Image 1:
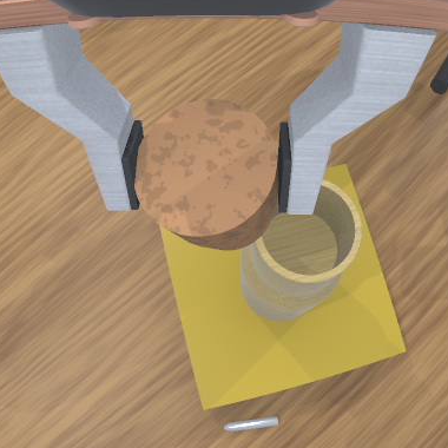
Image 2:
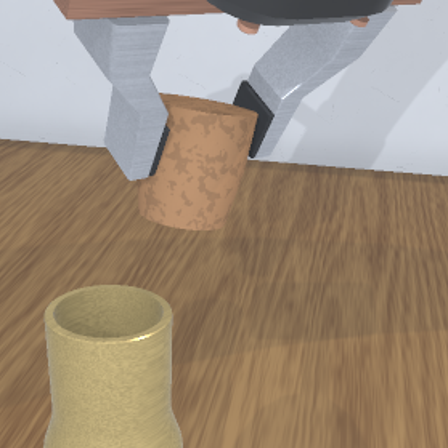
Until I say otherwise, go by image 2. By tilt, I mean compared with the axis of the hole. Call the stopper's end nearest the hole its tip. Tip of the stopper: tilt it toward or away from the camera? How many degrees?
Away, 5°
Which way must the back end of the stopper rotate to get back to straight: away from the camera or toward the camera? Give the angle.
Toward the camera, 5°
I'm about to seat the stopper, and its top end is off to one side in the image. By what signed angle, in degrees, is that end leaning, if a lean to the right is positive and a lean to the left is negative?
8°
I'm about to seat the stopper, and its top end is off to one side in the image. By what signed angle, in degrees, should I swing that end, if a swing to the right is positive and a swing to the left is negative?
-8°
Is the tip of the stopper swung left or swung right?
It's swung left.
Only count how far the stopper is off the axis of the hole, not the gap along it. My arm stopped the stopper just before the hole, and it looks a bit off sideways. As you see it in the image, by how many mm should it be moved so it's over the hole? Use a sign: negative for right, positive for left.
+22.4 mm
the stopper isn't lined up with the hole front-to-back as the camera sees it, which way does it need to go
forward, toward the camera
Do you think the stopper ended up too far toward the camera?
No
